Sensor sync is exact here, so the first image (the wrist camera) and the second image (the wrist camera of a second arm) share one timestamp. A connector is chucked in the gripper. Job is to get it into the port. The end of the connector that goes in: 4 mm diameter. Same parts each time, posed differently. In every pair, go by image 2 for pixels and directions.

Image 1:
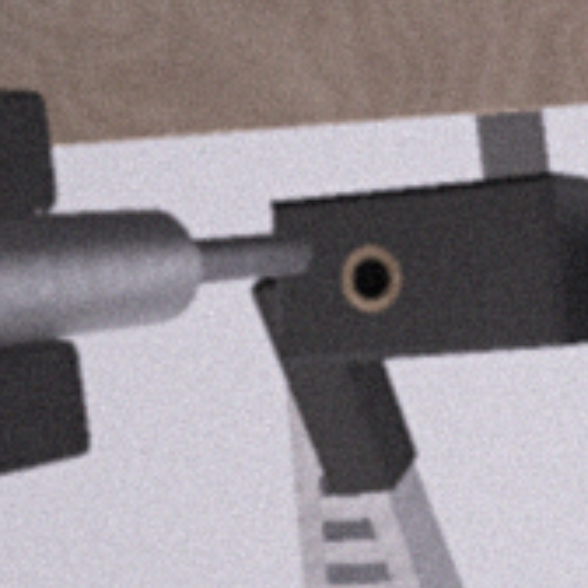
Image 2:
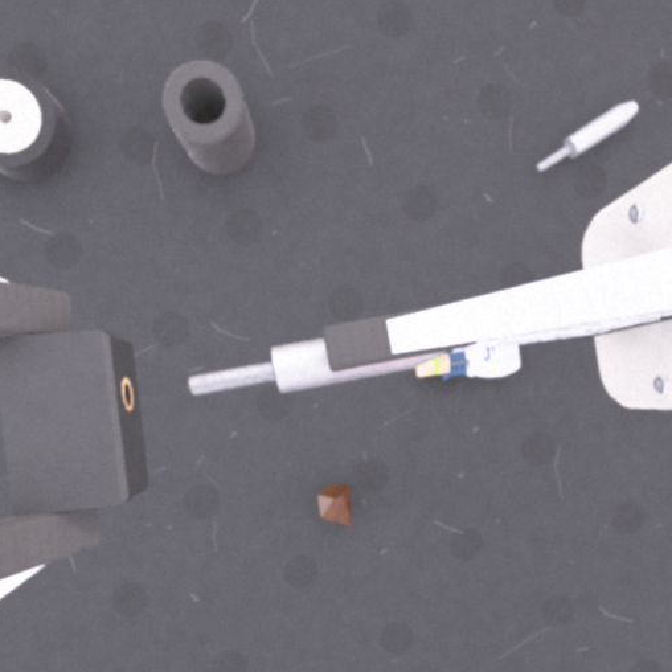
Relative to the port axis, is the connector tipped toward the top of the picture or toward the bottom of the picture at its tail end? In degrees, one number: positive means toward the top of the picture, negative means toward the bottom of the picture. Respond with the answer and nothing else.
5.7

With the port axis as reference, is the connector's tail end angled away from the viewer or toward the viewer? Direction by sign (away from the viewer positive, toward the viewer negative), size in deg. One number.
-3.8

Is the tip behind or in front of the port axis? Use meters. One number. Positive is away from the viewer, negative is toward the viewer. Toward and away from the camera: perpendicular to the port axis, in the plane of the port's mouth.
0.0027
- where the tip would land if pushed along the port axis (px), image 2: (131, 391)

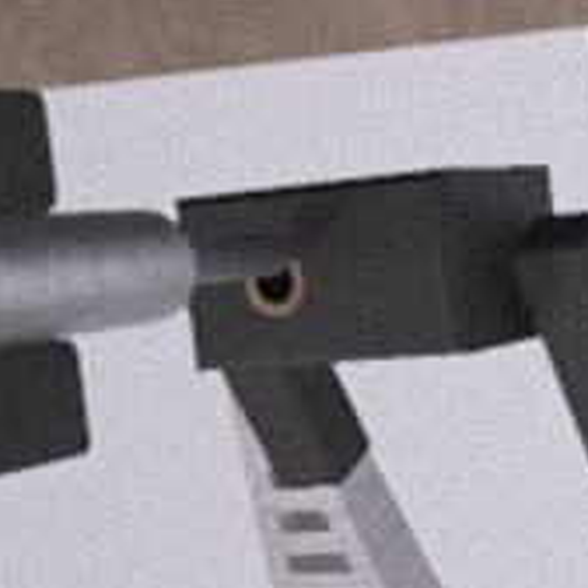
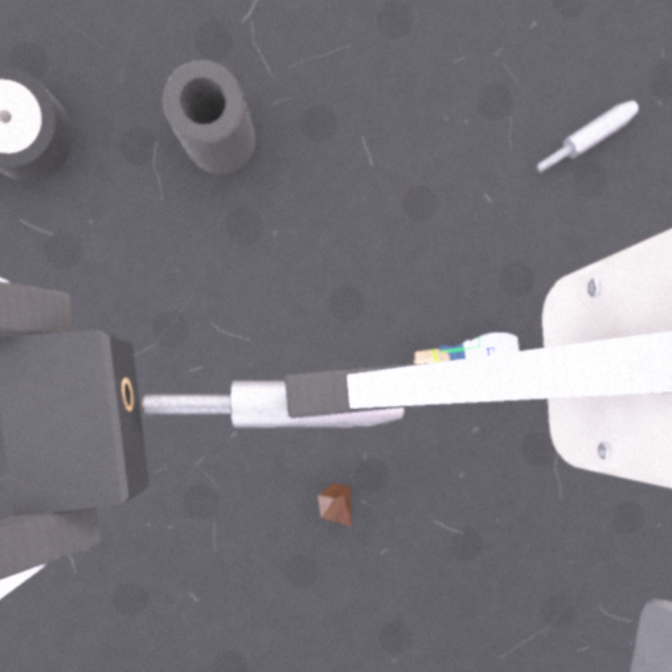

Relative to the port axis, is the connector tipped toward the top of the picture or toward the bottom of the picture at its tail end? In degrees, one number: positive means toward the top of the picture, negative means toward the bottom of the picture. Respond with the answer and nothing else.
-5.1

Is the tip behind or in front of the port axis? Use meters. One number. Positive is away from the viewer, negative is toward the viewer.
0.0026
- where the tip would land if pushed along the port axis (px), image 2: (132, 405)

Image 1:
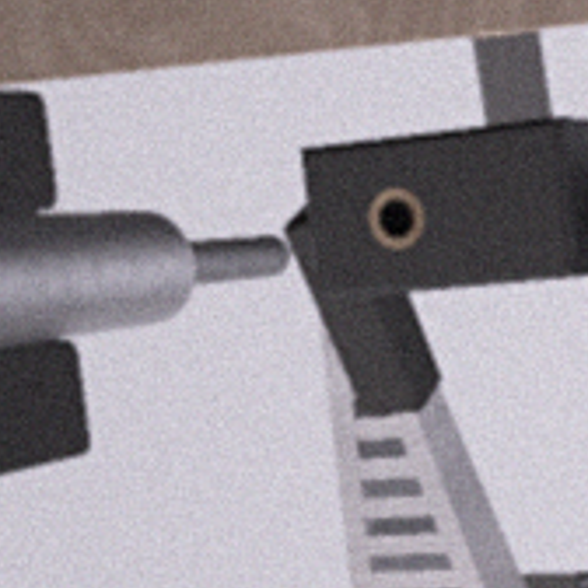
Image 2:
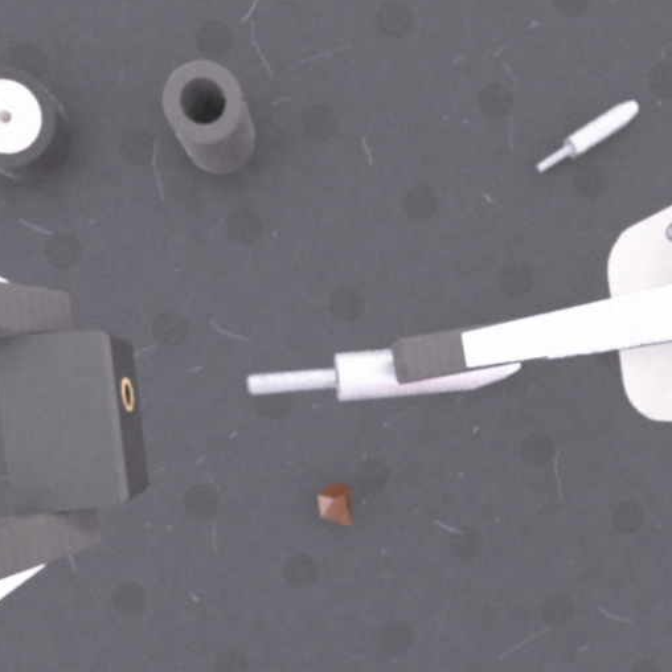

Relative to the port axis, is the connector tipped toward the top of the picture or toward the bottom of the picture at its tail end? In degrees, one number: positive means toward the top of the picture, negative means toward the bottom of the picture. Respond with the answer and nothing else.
0.0

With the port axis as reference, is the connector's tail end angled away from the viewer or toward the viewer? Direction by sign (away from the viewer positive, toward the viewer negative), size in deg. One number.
0.0

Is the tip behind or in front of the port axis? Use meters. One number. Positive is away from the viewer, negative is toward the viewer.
-0.0028
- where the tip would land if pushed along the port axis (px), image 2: (123, 395)

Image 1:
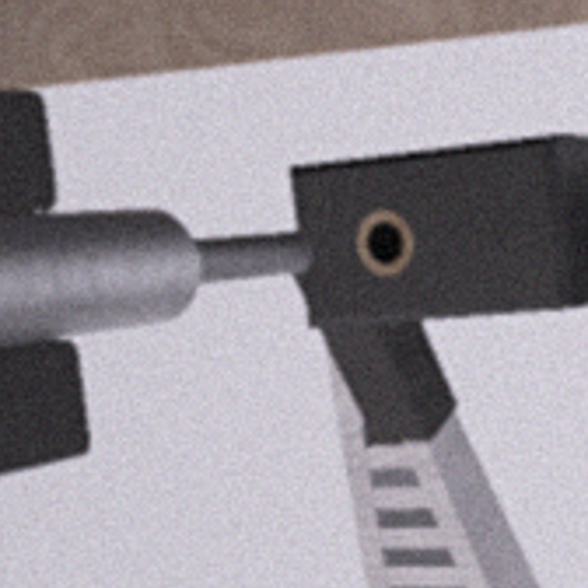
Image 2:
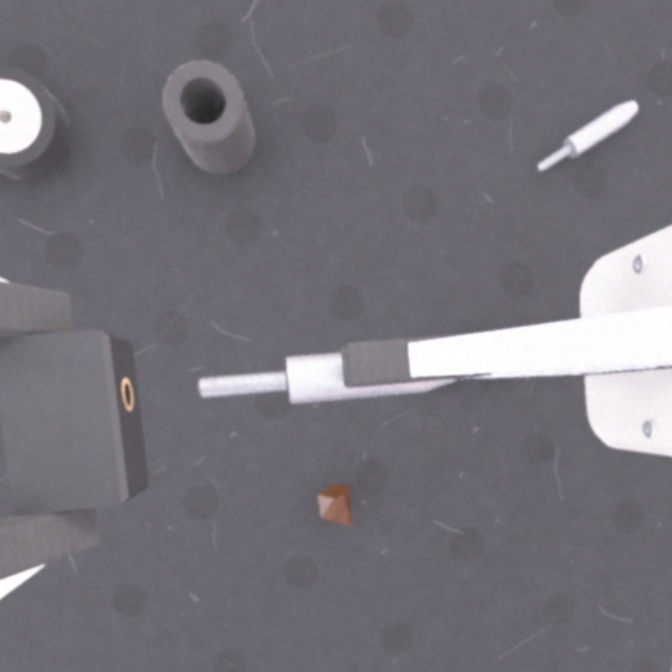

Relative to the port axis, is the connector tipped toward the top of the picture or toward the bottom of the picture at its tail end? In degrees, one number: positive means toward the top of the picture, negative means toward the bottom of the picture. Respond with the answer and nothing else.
0.0

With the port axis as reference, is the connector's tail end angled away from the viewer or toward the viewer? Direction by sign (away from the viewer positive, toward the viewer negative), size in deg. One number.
0.0

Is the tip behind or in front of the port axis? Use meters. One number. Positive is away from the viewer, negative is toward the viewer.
0.0000
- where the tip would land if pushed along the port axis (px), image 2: (127, 394)

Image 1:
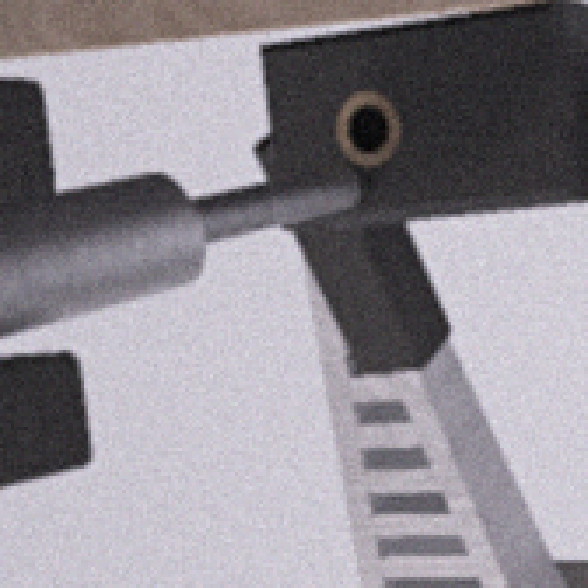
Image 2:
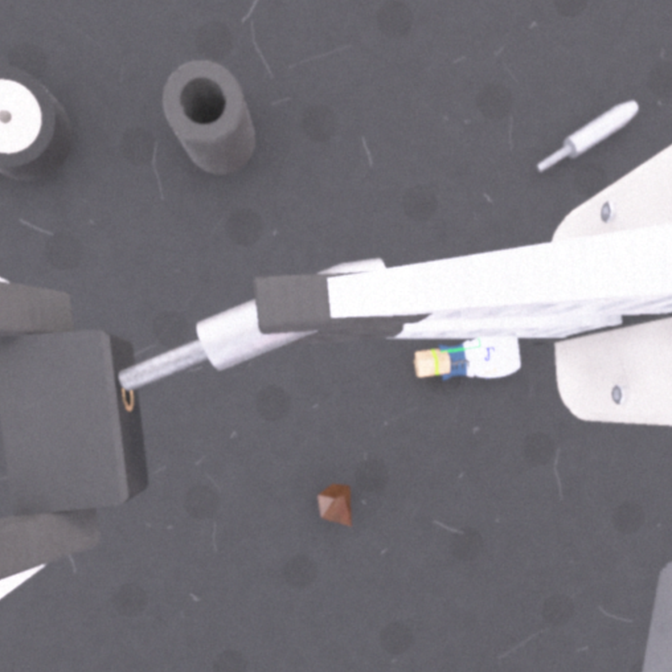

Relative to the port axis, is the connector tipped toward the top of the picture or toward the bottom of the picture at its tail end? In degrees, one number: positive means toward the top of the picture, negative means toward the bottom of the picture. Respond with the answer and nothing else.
17.0

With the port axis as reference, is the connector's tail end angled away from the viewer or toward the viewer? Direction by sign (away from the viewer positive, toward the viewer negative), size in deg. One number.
-8.6

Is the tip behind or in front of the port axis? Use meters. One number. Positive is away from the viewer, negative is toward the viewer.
-0.0046
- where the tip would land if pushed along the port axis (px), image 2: (119, 382)

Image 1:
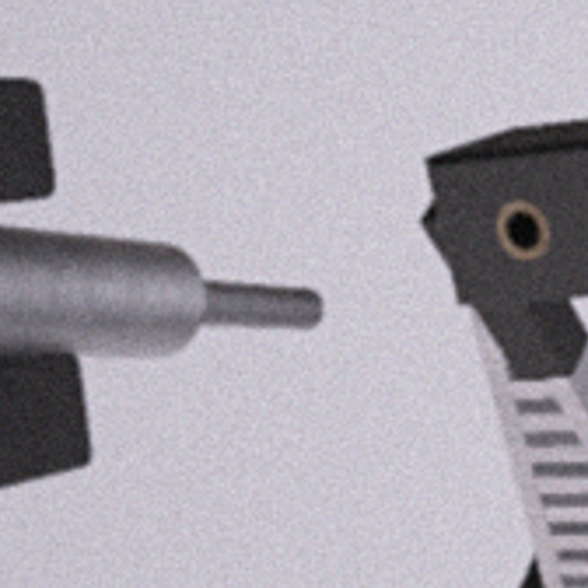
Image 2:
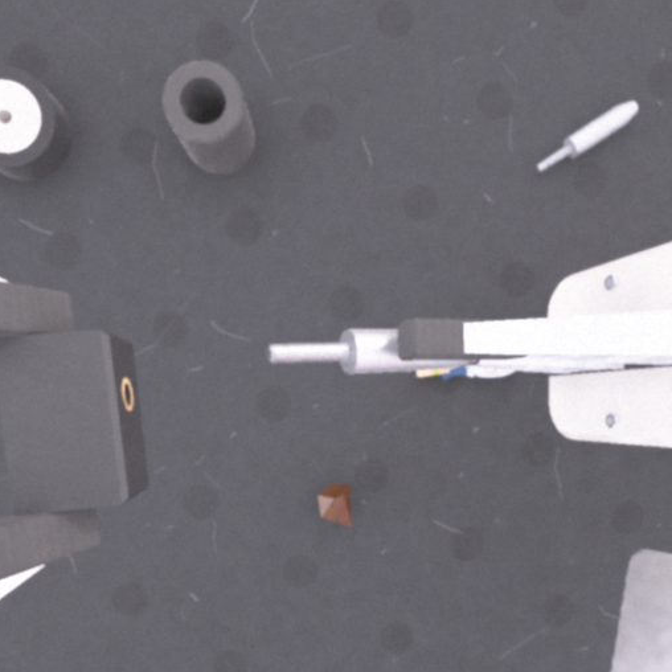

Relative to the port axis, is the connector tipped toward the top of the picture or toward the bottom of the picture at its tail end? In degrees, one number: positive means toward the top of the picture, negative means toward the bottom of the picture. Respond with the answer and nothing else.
-2.4

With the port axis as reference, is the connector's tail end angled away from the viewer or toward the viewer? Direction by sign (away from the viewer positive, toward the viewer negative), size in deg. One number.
19.4
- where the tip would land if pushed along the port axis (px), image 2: (124, 365)
